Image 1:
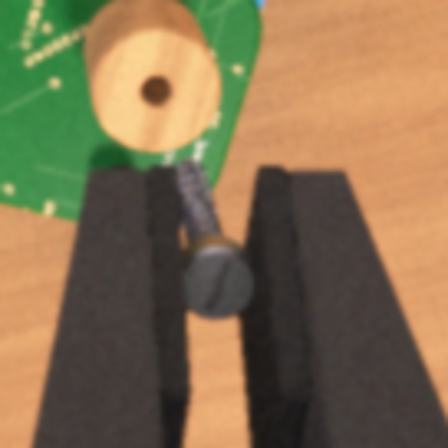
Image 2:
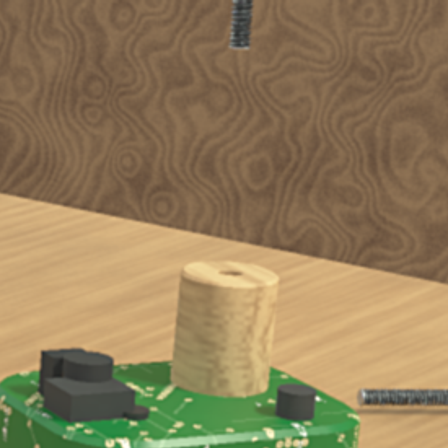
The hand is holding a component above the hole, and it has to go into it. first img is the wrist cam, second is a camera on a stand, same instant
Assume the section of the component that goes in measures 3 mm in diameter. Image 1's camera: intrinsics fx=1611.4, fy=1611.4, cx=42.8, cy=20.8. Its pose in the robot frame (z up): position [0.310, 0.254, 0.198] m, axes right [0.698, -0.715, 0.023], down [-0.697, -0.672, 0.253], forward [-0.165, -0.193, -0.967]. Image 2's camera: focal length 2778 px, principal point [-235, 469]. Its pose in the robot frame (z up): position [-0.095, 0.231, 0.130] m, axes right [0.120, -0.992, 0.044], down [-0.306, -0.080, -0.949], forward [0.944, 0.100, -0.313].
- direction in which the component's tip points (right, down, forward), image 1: [0.00, -0.24, 0.97]
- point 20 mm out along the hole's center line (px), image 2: [244, 130]
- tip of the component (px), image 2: [239, 48]
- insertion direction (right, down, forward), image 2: [-0.04, 0.95, 0.31]
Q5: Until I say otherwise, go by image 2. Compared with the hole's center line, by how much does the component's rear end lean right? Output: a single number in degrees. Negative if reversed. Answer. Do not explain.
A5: -1
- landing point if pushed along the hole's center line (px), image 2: [218, 269]
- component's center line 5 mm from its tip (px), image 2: [242, 11]
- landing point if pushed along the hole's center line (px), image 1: [155, 71]
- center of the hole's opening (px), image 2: [230, 272]
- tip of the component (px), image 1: [188, 173]
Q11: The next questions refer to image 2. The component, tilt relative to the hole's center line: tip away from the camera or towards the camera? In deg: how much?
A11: 0 degrees
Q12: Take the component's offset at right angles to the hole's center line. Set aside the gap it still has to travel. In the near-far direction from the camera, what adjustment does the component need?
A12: Move it nearer the camera.
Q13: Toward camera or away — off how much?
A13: 1 mm away from the camera.
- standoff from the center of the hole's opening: 31 mm
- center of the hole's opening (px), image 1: [156, 90]
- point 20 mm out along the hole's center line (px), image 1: [176, 154]
